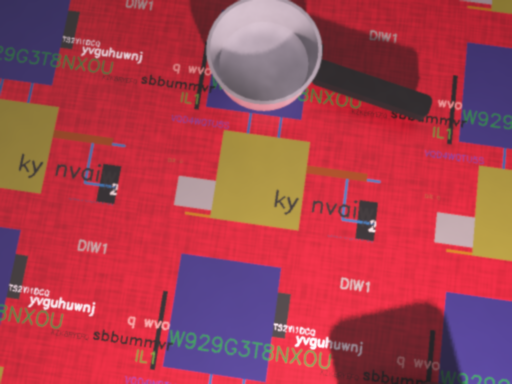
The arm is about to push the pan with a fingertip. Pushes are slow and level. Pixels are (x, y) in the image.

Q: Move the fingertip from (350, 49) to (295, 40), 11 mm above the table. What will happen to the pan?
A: It slides, and turns counterclockwise by about 20° (seen from above).
